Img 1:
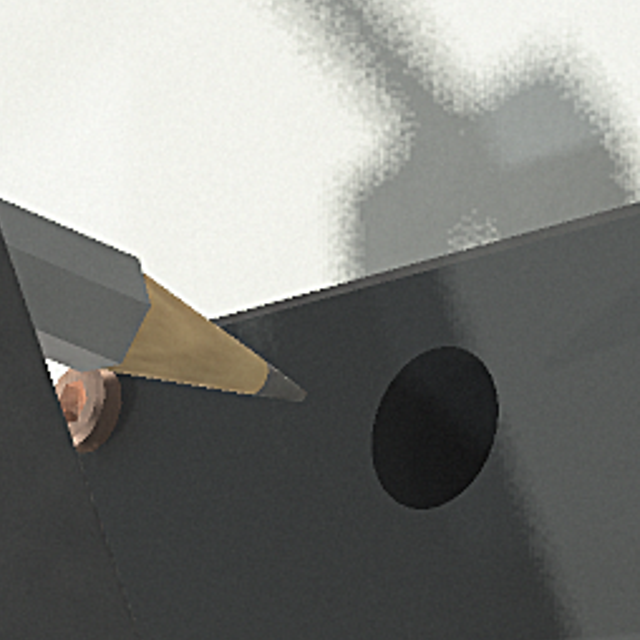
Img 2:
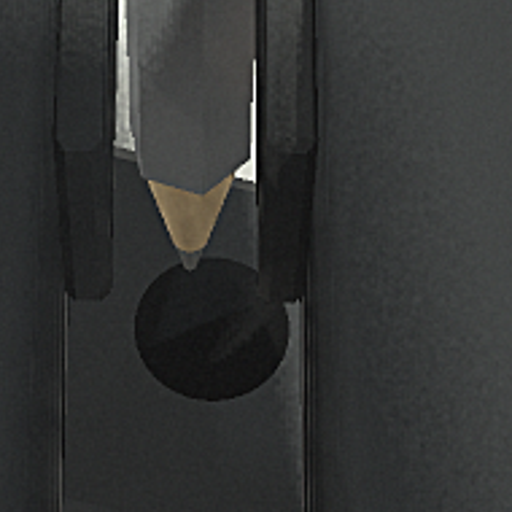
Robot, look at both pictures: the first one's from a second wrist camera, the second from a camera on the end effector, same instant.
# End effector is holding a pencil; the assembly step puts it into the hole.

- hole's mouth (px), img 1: [433, 427]
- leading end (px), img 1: [301, 395]
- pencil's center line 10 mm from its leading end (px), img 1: [165, 338]
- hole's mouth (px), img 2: [211, 327]
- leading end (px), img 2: [190, 264]
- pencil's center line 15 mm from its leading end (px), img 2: [189, 131]
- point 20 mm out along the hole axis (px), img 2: [214, 172]
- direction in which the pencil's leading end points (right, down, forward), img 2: [0.02, 0.66, 0.75]
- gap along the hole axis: 8.9 mm
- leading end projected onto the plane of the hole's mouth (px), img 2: [189, 330]
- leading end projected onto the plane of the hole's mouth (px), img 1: [416, 439]

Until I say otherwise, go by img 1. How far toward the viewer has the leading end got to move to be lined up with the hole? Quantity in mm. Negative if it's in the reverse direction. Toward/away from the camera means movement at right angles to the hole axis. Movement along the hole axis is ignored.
0.9

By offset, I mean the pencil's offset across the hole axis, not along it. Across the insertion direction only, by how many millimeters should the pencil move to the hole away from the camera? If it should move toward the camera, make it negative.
-0.9 mm

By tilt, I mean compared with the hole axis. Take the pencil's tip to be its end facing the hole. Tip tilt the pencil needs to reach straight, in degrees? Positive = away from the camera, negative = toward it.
+1.6°

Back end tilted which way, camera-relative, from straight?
Away from the camera.

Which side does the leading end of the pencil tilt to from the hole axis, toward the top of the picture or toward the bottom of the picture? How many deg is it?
1.7° down
